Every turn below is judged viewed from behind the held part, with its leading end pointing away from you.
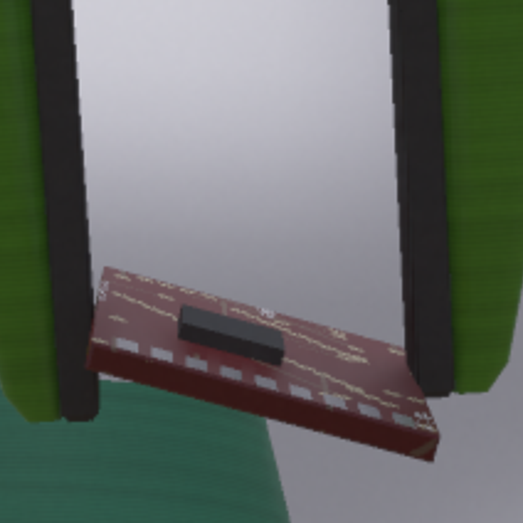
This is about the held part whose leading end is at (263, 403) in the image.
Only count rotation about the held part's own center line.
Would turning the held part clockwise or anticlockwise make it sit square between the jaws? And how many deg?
clockwise, 19°

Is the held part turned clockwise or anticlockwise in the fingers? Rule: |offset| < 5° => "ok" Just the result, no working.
anticlockwise
